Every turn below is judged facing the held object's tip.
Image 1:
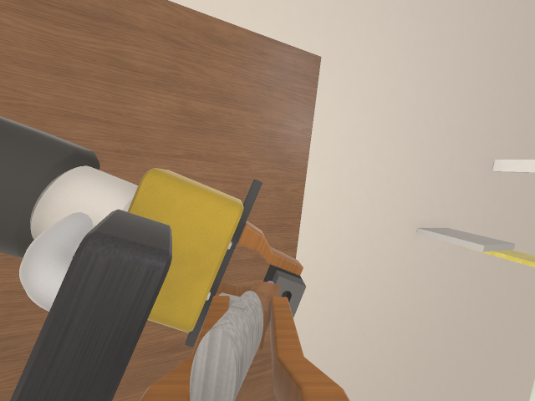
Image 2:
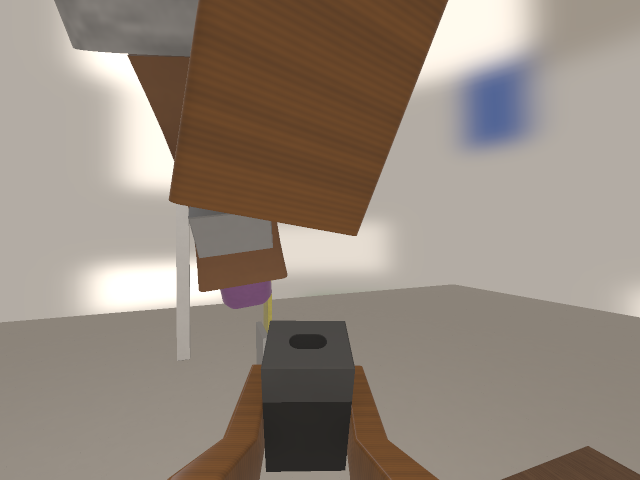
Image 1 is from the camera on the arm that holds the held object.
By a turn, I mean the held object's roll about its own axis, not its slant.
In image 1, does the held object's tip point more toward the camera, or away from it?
away

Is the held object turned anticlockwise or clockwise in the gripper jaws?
anticlockwise
